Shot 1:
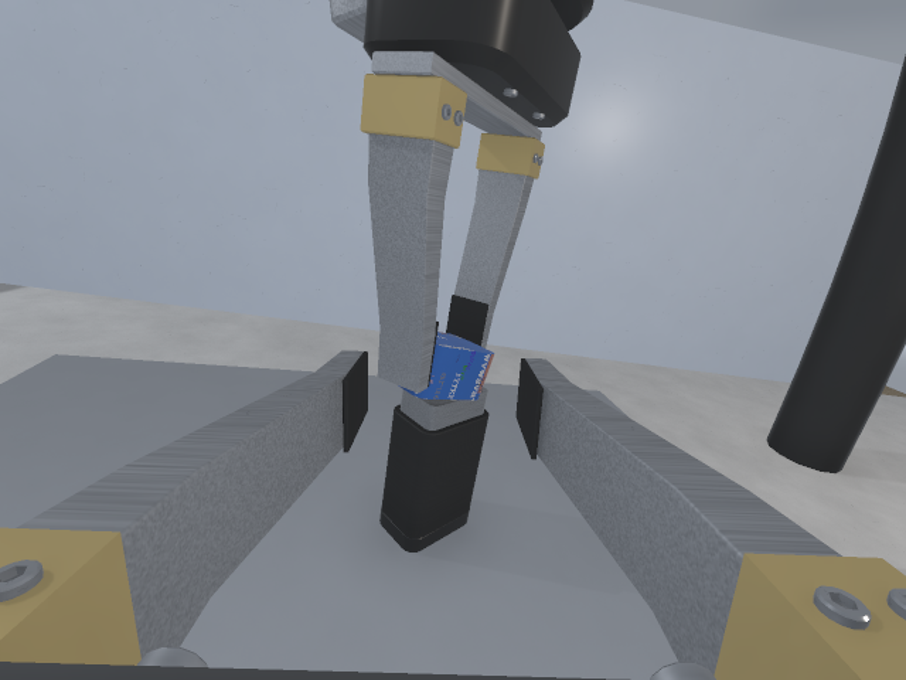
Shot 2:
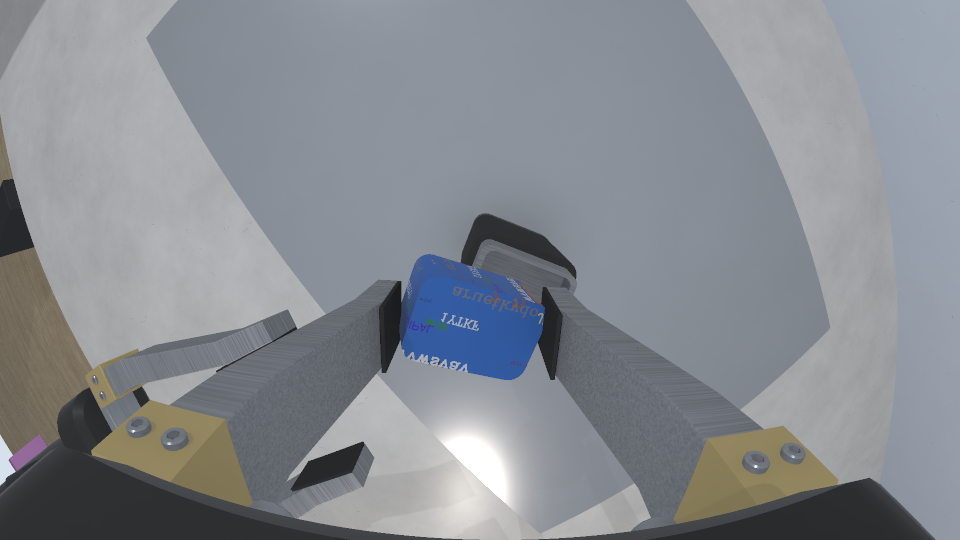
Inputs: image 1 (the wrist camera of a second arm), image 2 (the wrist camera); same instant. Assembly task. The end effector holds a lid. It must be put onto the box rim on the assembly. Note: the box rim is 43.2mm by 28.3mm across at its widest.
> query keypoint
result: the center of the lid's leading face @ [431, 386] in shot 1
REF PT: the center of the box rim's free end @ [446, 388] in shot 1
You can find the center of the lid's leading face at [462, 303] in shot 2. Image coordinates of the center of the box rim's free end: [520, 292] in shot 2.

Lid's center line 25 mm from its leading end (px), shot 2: [476, 332]

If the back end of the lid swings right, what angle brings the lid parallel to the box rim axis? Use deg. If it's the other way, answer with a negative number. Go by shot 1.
-10

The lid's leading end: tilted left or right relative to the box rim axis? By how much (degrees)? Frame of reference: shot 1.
Left, 10°
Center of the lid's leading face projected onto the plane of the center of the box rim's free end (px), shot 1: [429, 404]
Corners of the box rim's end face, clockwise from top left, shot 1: [400, 384], [457, 372], [490, 391], [433, 407]
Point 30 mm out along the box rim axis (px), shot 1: [455, 337]
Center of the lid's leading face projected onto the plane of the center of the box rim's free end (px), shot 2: [463, 296]
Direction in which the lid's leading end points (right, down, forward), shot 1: [-0.32, 0.94, 0.14]

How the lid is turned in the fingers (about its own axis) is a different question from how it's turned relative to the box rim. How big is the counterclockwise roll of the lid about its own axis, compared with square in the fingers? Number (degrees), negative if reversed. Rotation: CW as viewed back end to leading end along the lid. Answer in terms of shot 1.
-19
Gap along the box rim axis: 9.8 mm
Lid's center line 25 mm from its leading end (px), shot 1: [447, 339]
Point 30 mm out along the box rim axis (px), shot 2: [529, 317]

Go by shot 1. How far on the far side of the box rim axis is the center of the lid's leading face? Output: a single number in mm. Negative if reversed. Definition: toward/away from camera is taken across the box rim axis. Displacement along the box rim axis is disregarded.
-22.4

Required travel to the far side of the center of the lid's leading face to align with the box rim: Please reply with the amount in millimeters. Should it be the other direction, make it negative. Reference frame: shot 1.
+22.4

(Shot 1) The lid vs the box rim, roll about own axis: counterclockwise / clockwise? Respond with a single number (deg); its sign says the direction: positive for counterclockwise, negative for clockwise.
+1

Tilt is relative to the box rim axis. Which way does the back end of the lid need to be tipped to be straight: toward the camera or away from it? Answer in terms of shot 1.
The back end needs to be tipped toward the camera.

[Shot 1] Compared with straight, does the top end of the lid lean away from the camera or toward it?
away

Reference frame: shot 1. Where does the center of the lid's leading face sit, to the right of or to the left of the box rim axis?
Left
